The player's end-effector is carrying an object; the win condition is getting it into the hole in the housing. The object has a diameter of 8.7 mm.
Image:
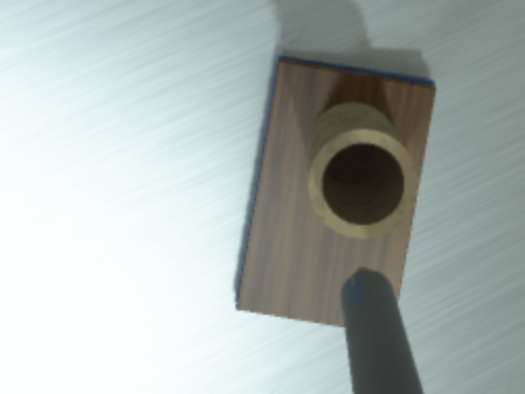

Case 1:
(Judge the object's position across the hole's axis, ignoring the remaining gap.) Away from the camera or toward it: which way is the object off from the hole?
away

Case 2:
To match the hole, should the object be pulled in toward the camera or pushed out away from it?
Pulled in

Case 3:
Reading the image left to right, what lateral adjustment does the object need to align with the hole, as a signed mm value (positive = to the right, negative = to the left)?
+4.0 mm

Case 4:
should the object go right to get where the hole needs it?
yes

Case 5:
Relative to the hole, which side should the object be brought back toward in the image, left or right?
Right
